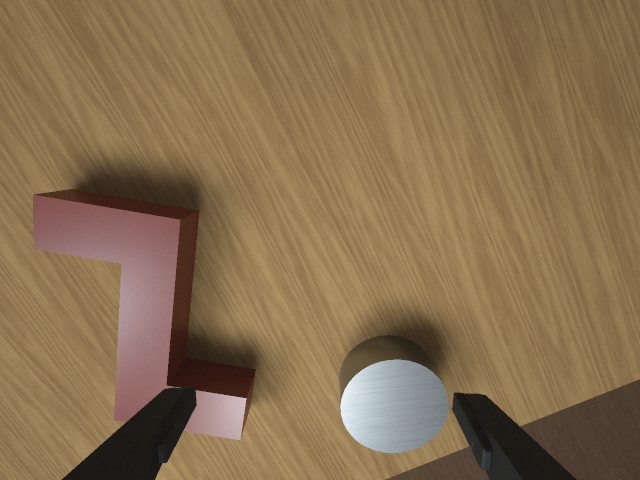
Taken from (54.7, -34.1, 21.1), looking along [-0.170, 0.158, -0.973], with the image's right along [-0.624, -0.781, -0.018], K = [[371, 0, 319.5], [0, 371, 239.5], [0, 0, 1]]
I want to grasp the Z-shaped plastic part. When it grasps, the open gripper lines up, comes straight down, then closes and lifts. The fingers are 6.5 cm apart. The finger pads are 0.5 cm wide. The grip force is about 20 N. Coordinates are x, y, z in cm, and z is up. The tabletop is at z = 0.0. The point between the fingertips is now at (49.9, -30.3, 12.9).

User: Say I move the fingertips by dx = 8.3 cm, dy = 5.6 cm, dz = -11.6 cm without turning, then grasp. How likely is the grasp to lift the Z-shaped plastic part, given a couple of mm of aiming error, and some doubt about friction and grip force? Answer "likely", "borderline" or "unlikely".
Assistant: unlikely
